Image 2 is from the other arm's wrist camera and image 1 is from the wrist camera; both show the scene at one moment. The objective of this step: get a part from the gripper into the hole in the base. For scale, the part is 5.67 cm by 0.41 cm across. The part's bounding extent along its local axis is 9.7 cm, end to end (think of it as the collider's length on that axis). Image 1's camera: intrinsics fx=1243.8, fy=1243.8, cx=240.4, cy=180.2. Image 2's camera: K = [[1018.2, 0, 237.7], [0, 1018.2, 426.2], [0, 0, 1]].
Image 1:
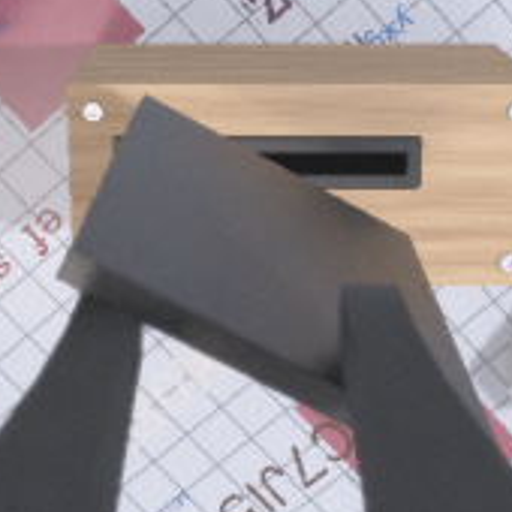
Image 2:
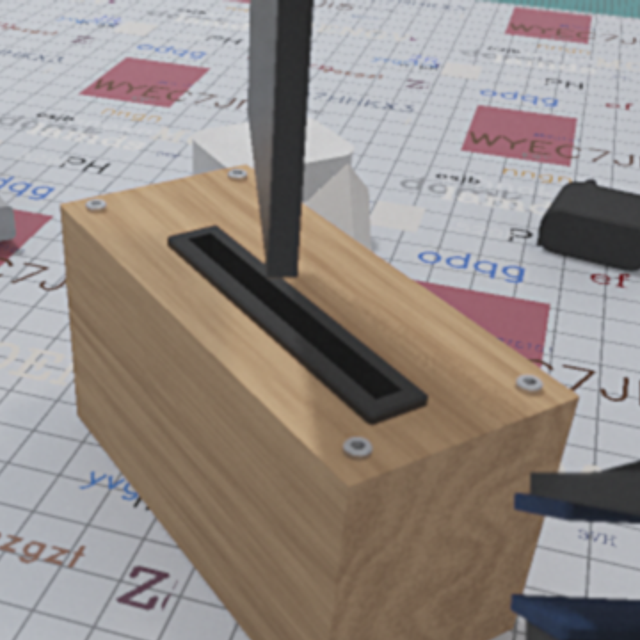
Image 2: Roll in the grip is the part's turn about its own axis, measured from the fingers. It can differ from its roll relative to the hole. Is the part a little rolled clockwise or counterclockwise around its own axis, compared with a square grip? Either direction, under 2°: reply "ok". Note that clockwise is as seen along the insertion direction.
Clockwise
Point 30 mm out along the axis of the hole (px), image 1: (270, 205)
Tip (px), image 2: (268, 184)
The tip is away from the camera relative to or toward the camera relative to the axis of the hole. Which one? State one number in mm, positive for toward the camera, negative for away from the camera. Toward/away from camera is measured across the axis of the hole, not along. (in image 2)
+1.6
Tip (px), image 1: (273, 174)
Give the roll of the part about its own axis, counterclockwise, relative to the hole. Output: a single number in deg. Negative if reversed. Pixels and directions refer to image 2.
-29
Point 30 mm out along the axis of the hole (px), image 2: (295, 132)
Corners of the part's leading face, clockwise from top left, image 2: (247, 113), (270, 113), (298, 278), (266, 278)
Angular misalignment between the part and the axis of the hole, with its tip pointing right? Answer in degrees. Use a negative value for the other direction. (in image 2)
+1
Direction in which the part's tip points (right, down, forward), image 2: [-0.02, 0.78, 0.62]
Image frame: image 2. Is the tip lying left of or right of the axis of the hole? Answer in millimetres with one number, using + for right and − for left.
-3.5
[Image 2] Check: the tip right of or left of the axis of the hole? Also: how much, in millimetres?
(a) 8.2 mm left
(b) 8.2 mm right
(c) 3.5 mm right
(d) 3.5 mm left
d
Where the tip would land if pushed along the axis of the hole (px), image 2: (262, 310)
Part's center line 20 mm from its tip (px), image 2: (273, 51)
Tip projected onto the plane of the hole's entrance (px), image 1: (270, 145)
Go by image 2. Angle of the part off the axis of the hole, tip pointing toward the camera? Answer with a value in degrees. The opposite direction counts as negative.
-1
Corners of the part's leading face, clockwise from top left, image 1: (144, 93), (408, 234), (398, 252), (134, 112)
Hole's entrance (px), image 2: (283, 306)
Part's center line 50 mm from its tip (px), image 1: (278, 253)
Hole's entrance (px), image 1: (267, 163)
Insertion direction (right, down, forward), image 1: [0.00, -0.26, 0.96]
